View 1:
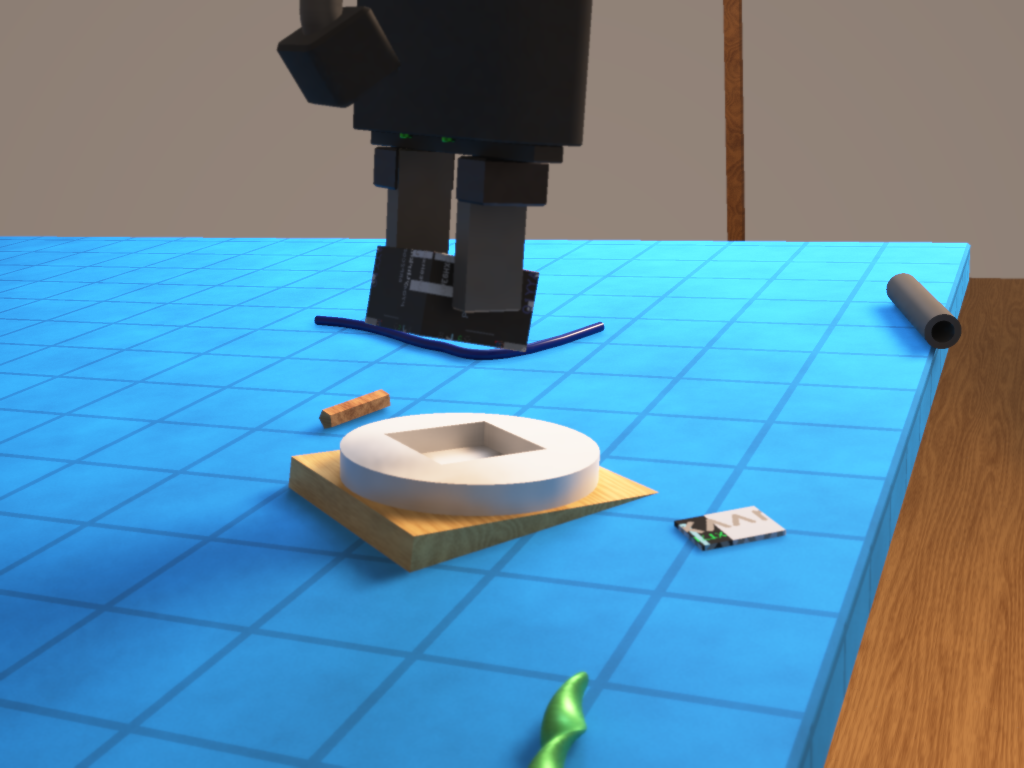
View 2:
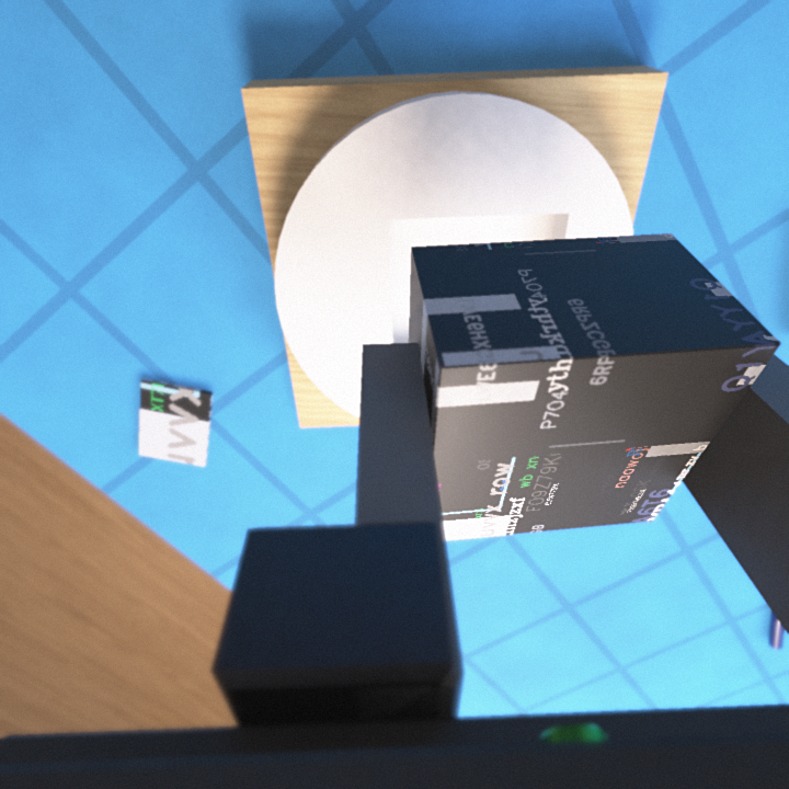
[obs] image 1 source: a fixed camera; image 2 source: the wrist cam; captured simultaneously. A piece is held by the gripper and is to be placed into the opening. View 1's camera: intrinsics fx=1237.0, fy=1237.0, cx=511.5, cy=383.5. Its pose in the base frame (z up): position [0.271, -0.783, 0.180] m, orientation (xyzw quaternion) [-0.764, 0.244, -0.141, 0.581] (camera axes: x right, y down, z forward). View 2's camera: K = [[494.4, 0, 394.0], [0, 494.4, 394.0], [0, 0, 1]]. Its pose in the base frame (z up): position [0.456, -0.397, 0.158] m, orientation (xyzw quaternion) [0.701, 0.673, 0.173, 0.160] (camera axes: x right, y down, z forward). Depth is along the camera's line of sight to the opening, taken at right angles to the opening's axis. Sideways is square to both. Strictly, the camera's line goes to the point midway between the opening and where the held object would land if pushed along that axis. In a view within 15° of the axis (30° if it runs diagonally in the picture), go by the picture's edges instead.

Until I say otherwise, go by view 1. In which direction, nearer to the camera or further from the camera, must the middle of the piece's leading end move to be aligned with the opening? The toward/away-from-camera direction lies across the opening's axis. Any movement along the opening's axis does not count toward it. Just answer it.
Further

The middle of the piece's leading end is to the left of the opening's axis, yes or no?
Yes

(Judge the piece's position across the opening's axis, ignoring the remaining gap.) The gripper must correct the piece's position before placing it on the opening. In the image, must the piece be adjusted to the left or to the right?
To the right

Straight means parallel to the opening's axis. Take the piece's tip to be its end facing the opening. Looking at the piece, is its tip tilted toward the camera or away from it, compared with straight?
toward

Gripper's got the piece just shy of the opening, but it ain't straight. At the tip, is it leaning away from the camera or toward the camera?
Toward

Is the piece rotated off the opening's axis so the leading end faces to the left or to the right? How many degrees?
Left, 8°

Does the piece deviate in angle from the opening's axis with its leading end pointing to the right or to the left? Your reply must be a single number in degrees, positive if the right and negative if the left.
-8
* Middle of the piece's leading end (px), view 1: (444, 337)
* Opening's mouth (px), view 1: (464, 441)
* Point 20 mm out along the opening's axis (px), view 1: (465, 392)
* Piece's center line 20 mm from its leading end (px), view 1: (452, 286)
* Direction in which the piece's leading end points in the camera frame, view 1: [-0.17, 0.98, 0.06]
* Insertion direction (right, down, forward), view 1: [-0.03, 0.97, 0.22]
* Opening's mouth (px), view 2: (473, 301)
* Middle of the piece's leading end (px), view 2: (519, 342)
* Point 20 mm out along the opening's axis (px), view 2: (486, 332)
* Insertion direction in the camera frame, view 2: [-0.03, -0.56, 0.83]
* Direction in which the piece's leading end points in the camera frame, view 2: [-0.10, -0.71, 0.69]
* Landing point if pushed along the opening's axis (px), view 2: (482, 270)
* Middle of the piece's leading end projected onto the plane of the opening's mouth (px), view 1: (441, 442)
